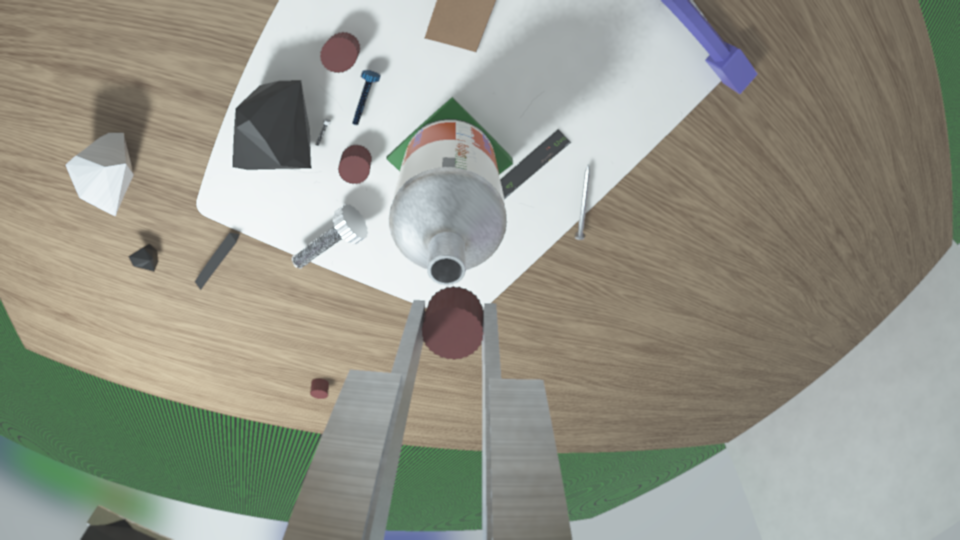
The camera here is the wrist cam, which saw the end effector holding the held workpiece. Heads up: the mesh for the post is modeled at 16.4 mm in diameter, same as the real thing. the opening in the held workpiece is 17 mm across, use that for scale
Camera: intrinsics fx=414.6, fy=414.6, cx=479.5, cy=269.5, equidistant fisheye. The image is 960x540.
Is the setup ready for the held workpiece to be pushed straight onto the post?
No. Tilt the held workpiece's tail end 4 degrees right and 14 degrees farther from the camera, pivoting on its leading end. Shift the held workpiece 4 mm left and 1 mm closer to the camera. Then guide it straight on.
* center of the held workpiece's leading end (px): [454, 311]
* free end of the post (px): [446, 271]
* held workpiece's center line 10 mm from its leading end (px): [453, 325]
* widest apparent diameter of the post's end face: 39 px
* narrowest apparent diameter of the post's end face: 31 px
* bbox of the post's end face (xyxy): [427, 255, 465, 285]
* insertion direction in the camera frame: [-0.05, -0.61, 0.79]
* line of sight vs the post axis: 38 degrees
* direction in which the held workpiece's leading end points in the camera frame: [0.00, -0.40, 0.92]
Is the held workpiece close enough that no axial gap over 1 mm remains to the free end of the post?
no
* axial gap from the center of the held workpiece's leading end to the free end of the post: 24 mm
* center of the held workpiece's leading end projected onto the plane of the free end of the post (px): [454, 272]
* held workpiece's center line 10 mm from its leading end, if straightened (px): [455, 330]
